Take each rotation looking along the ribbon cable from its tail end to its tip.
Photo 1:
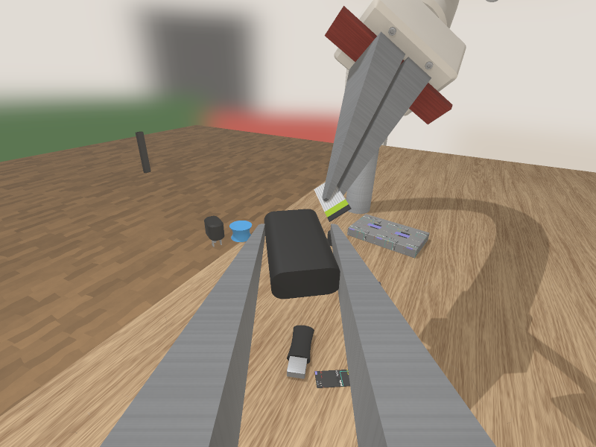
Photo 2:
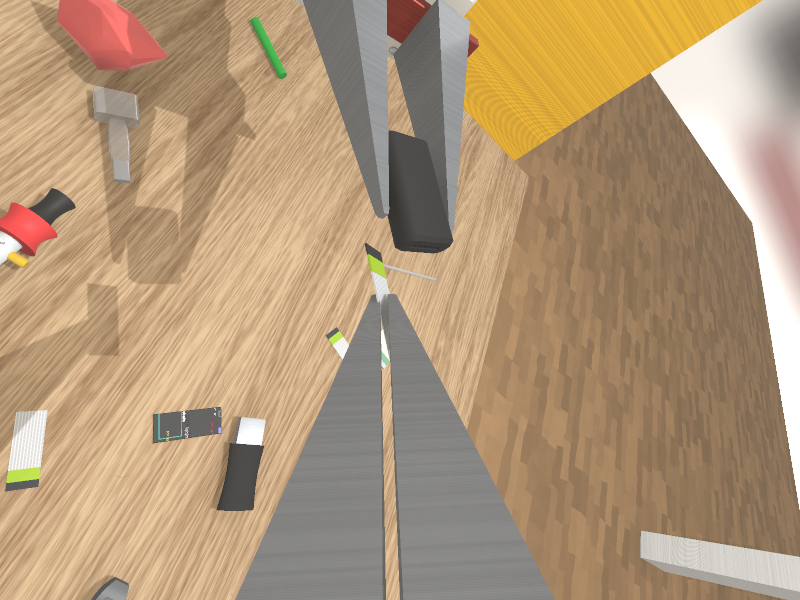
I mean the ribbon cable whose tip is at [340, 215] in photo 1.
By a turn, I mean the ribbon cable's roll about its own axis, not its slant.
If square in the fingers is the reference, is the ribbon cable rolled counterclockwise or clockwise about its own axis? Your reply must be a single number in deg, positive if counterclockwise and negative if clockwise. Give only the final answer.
21.7

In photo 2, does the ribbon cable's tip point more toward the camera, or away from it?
away
